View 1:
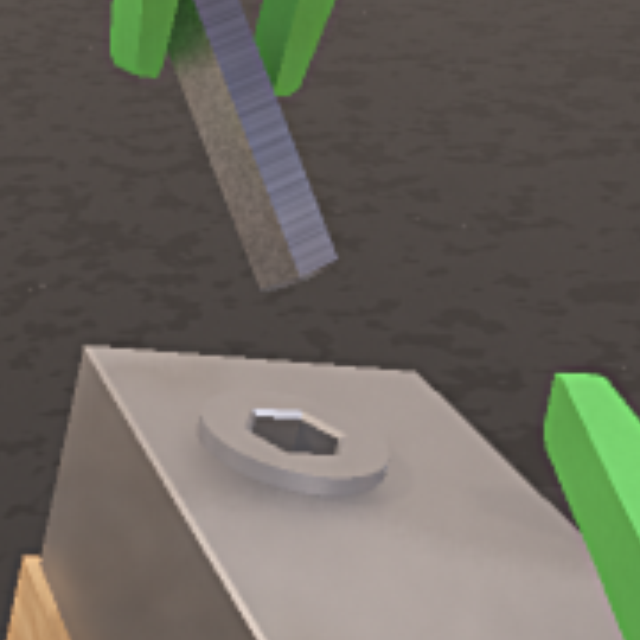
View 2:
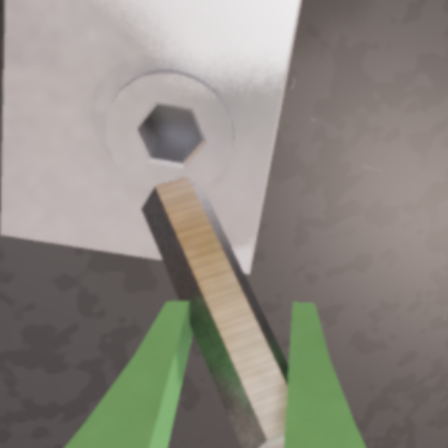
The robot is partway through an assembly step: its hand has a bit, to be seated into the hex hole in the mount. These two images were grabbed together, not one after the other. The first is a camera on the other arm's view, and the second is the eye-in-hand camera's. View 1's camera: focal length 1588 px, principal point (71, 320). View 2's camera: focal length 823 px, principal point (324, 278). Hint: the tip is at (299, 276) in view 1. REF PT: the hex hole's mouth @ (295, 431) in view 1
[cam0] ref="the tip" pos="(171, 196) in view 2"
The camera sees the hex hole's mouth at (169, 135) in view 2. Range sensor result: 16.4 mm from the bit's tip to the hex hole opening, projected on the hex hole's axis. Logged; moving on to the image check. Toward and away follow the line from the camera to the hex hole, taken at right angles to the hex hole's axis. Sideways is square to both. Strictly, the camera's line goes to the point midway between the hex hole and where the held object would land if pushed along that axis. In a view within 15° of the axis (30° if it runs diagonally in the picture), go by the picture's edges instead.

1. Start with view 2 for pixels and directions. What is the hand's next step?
Tilt the bit's back end 30° left and 19° closer to the camera, pivoting on its tip. Roll it 13° clockwise, as seen from its back end. Shift the bit 3 mm left and 3 mm closer to the camera. Then push it straight in.
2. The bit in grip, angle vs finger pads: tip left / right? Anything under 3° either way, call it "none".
left
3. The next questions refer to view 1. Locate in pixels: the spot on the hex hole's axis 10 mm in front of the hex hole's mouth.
(317, 346)
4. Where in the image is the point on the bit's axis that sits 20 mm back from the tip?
(230, 96)
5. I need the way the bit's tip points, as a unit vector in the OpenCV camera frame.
[0.37, 0.92, 0.11]
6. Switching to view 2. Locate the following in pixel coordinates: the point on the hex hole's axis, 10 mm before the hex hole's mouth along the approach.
(162, 158)
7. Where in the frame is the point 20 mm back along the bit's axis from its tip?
(220, 305)
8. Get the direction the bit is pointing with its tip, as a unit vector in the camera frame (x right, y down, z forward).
[-0.42, -0.78, 0.47]
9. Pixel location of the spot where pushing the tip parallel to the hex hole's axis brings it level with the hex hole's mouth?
(183, 156)
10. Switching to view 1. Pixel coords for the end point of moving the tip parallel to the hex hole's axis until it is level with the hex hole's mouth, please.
(263, 417)
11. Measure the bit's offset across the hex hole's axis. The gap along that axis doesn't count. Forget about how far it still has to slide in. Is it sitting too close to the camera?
No
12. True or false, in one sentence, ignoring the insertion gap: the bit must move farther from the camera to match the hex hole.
False, it must not move farther from the camera.
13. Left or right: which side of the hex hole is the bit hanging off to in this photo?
left
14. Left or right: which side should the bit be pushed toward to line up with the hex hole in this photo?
right
